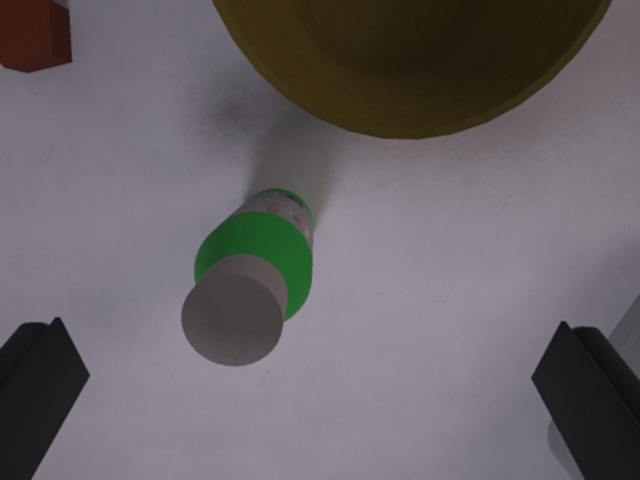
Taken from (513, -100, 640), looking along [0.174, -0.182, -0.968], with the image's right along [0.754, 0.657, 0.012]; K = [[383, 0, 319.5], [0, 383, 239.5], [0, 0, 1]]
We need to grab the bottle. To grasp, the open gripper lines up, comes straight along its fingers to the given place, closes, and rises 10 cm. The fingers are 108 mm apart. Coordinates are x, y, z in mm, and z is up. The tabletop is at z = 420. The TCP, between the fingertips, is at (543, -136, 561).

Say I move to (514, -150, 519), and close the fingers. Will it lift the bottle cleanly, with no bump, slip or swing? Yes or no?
Yes

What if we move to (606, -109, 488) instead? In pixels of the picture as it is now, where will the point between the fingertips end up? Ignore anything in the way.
(463, 303)

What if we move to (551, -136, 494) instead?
(328, 272)
